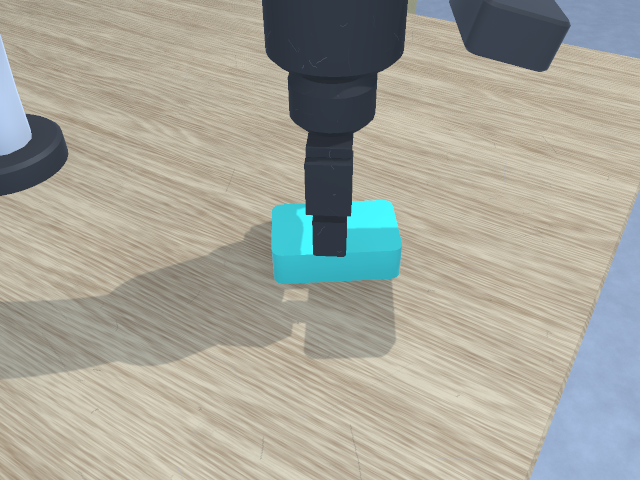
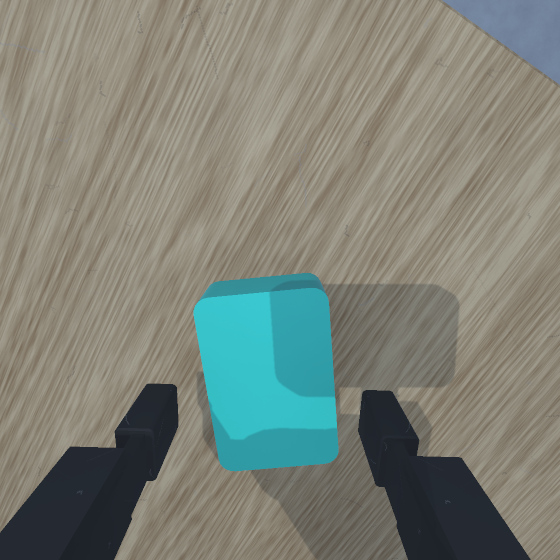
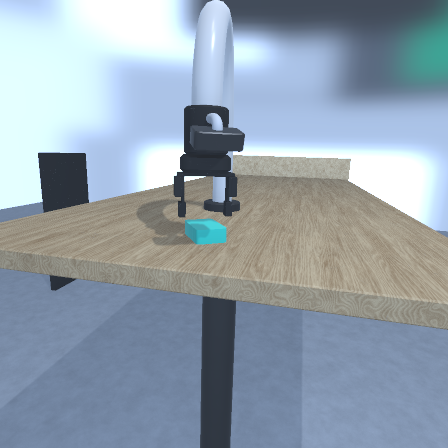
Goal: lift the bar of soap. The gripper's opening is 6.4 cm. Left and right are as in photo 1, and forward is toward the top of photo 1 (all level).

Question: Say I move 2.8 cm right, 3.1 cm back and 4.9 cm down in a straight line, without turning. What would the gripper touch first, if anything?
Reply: The bar of soap
